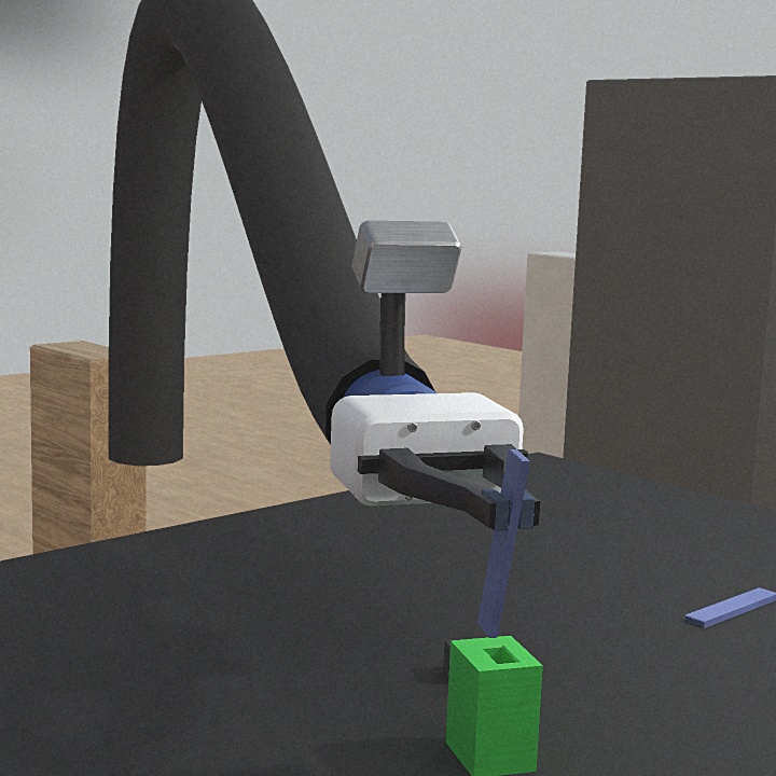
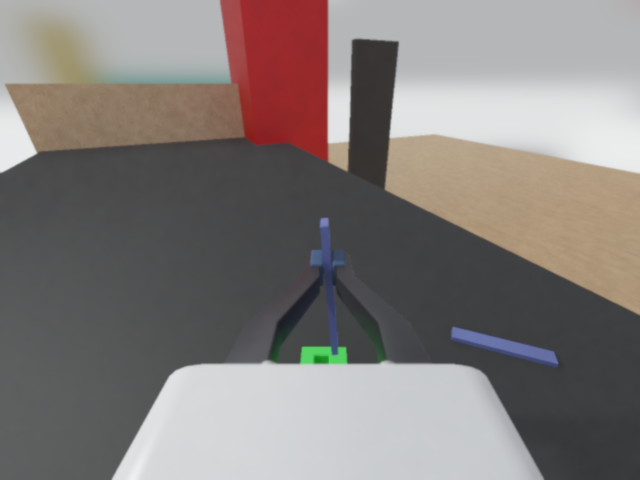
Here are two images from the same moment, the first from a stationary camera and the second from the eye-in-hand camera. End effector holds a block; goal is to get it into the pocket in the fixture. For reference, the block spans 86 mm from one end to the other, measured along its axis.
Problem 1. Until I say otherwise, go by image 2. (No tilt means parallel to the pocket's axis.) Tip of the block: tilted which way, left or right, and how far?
4° to the right
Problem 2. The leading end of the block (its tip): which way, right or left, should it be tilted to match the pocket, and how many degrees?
Left, 4°
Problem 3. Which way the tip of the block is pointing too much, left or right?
It points too much to the right.
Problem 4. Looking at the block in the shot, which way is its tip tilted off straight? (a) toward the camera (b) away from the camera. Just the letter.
a
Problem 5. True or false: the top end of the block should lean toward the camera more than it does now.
True
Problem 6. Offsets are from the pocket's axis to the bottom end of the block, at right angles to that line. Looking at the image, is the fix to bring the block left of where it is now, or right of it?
The fix is to bring it left.
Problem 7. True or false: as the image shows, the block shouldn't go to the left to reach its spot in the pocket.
False
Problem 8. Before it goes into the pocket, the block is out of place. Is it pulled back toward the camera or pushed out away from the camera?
Pushed out
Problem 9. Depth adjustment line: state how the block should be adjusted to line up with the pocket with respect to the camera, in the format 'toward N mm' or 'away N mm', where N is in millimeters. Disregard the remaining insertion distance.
toward 3.8 mm
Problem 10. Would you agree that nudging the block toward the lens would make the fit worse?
No
